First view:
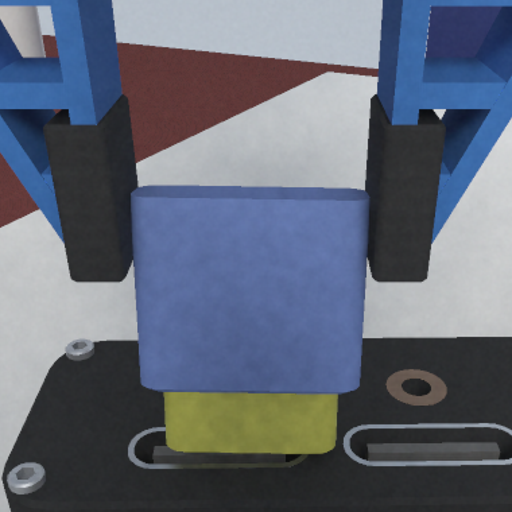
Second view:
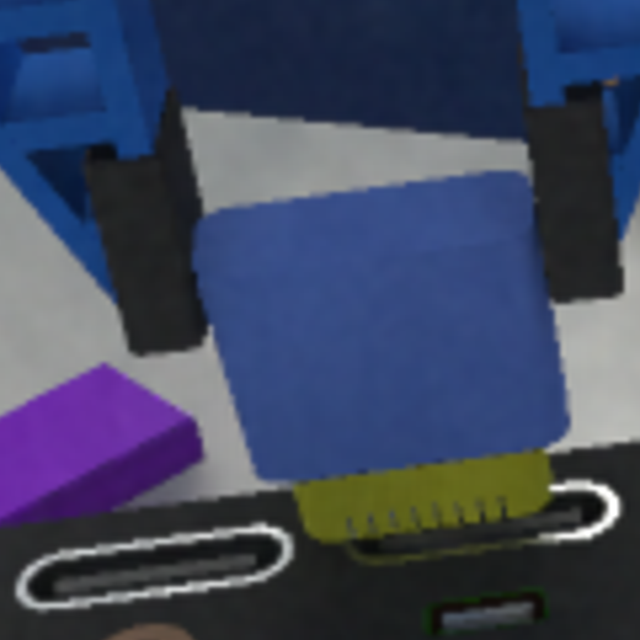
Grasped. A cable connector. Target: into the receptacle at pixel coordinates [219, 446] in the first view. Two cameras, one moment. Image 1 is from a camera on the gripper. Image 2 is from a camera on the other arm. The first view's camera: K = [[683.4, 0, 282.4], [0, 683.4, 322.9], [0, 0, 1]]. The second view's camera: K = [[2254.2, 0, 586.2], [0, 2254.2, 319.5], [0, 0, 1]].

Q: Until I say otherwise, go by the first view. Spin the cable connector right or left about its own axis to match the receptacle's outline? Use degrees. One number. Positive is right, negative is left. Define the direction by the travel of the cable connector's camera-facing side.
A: +1
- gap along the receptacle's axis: 2.4 mm
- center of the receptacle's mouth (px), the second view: [480, 523]

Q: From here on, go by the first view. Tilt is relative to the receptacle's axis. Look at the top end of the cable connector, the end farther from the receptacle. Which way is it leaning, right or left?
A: Right
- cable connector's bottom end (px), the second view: [428, 504]
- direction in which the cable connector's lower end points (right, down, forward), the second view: [0.11, 0.73, 0.68]
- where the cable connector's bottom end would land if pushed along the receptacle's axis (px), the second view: [431, 521]
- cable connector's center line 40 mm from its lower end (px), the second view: [367, 242]
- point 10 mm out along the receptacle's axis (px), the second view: [468, 451]
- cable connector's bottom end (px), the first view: [251, 442]
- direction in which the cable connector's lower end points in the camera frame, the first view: [-0.02, 0.94, 0.35]

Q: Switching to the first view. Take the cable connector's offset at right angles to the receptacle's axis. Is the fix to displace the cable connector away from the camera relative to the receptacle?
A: Yes

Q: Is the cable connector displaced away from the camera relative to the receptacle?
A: No
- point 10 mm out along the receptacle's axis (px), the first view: [216, 401]
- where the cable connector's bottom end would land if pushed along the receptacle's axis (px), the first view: [251, 452]
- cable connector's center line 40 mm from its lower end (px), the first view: [251, 209]

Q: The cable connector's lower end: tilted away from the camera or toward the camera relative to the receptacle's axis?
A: toward

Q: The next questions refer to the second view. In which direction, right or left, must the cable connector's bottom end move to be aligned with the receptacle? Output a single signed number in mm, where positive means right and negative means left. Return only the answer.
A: +5.5

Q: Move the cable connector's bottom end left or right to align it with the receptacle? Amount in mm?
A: right, 5.5 mm
